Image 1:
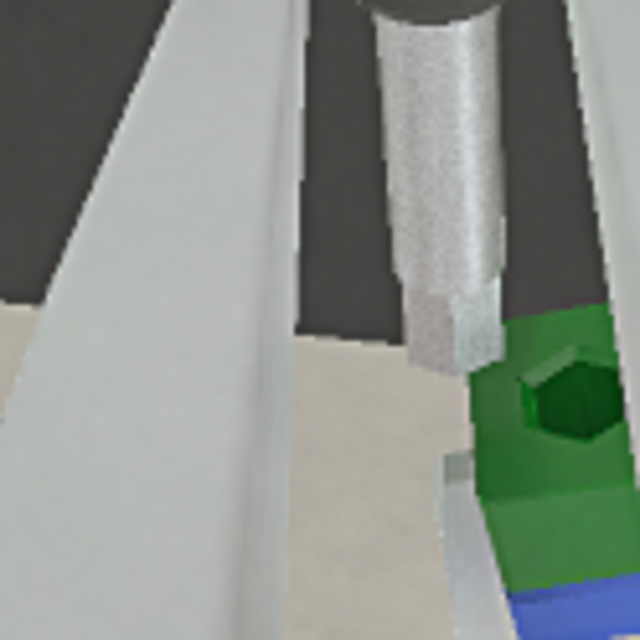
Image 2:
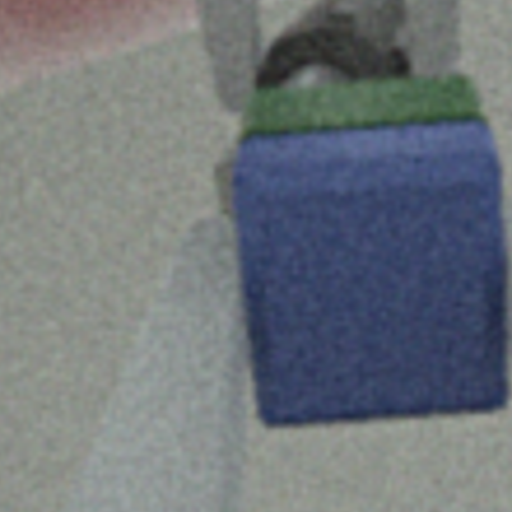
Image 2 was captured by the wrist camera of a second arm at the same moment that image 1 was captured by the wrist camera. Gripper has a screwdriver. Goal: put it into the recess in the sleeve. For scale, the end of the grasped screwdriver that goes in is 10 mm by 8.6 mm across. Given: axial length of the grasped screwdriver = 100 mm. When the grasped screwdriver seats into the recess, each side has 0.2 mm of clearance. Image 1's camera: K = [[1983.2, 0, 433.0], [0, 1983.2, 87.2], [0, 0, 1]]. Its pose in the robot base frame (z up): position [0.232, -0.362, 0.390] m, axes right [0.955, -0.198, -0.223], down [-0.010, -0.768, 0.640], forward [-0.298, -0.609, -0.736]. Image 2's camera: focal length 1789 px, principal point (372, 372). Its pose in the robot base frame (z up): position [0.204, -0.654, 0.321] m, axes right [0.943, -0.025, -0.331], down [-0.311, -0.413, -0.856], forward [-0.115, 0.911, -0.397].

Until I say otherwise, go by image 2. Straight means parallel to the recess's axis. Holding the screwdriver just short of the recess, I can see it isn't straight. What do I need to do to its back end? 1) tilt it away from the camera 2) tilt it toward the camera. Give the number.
2
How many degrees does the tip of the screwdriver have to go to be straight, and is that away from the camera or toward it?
5°, away from the camera
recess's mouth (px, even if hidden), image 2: (368, 202)
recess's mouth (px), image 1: (580, 392)
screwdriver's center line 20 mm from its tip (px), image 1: (444, 167)
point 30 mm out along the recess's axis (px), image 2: (361, 109)
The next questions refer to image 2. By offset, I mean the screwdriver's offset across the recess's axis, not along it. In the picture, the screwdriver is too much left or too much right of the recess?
Too much left
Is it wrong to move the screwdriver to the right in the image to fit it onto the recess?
No
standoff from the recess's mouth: 0.008 m
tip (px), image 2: (259, 186)
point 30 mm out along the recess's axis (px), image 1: (525, 151)
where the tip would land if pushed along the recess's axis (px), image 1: (471, 407)
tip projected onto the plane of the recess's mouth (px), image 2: (256, 215)
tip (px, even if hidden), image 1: (454, 346)
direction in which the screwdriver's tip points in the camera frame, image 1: [0.05, 0.84, 0.54]
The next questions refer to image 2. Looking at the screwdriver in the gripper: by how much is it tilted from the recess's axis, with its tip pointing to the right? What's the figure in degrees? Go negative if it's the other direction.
-9
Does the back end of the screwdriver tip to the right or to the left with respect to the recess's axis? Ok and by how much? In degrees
9° right
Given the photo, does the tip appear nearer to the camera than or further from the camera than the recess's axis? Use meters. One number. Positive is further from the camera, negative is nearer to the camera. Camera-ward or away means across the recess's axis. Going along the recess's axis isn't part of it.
0.001
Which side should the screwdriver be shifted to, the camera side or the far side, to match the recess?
The camera side, 1 mm.
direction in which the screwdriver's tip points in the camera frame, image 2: [-0.13, 0.34, -0.93]
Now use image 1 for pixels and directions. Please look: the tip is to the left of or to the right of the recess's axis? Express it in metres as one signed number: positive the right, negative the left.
-0.010
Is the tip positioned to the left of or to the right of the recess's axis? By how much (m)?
0.010 m left
